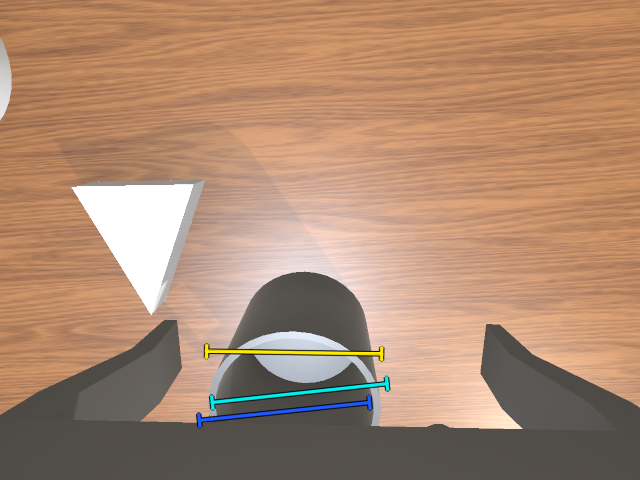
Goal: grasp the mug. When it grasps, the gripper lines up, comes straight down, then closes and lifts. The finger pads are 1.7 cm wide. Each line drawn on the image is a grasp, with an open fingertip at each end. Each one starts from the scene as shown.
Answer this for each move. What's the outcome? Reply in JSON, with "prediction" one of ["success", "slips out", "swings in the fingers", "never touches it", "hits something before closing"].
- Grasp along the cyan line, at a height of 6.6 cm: {"prediction": "success"}
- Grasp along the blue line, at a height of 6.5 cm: {"prediction": "hits something before closing"}
